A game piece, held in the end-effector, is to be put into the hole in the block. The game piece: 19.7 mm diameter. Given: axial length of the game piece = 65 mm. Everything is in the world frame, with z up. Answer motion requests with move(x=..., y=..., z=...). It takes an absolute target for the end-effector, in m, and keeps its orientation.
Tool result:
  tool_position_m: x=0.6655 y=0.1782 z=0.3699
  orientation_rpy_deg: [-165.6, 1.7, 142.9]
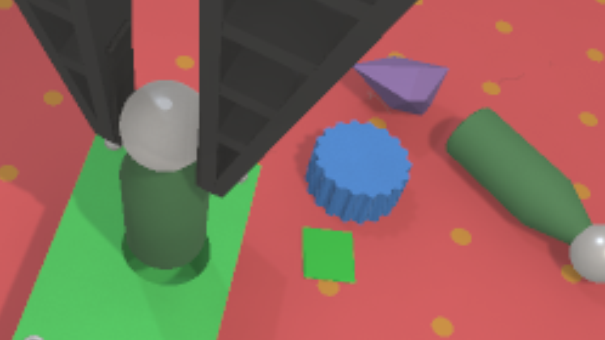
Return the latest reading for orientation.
[-165.6, 1.7, 142.9]
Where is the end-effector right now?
x=0.6655 y=0.1782 z=0.3699
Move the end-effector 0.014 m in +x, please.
move(x=0.6795, y=0.1782, z=0.3699)
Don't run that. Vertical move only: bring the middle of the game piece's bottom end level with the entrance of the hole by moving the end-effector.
move(x=0.6655, y=0.1782, z=0.3595)
